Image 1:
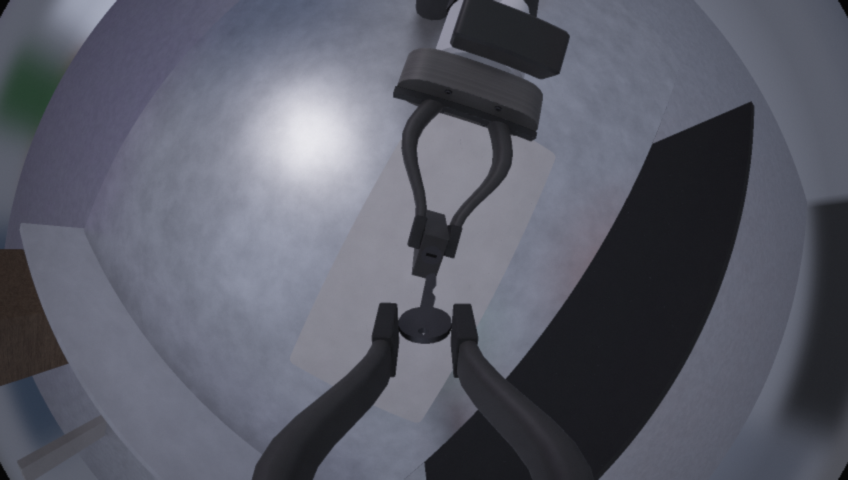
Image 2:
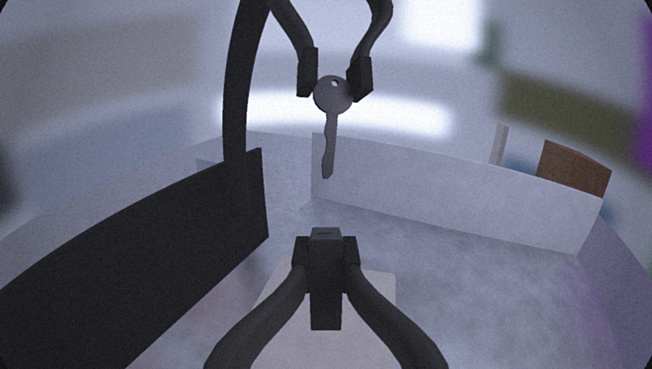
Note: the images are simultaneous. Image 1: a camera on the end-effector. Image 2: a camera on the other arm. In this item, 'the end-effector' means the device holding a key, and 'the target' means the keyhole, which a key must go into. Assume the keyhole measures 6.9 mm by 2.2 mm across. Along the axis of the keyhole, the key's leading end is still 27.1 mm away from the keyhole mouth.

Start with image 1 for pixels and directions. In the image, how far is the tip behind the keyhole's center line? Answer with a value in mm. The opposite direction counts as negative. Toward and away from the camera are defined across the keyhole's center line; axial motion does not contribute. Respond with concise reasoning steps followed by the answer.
Image 1: tip at (433, 275), keyhole at (431, 255)
Image 2: tip at (325, 179), keyhole at (325, 233)
Let g be the gap along the axis, d the offset away from image 1's camera, and s the offset to the right in image 1
s ≈ 0.5 mm
In image 1 it looks 10.4 mm out along the axis: 0.43 g + 0.9 d = 10.4
In image 2 it looks 26.1 mm out along the axis: 0.98 g + 0.21 d - 0.07 s = 26.1
Solving: g = 27.0 mm, d = -1.3 mm
So: -1.3
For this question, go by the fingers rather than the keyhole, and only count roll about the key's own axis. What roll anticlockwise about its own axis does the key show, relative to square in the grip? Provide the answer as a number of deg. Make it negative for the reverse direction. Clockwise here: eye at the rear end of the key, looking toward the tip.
1
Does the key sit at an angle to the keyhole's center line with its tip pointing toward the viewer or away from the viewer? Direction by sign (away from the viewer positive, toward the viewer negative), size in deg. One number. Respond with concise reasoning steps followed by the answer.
Tip at (433, 275)
50 mm back along its center line: (423, 334)
If it were straight, that would be at (435, 337)
The difference has a component of 3.1 px toward the viewer
At about 1.93 px/mm, that's 3.1 / 1.93 = 1.6 mm
Its rear end leans asin(1.6 / 50) = 2° that way, so its tip points away from the viewer
So: 2
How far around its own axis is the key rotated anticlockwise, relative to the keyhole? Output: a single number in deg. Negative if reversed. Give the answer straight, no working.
17
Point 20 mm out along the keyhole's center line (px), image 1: (431, 271)
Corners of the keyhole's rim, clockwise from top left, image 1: (426, 252), (437, 255), (436, 258), (425, 255)
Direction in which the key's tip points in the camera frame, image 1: [0.10, -0.35, 0.93]
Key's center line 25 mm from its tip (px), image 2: (330, 128)
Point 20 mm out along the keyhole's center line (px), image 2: (325, 193)
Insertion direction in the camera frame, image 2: [0.00, 1.00, 0.01]
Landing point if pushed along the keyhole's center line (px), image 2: (325, 233)
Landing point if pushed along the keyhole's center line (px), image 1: (432, 253)
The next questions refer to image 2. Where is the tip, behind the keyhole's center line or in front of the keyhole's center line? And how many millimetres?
1.5 mm in front
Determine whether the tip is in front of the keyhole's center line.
Yes
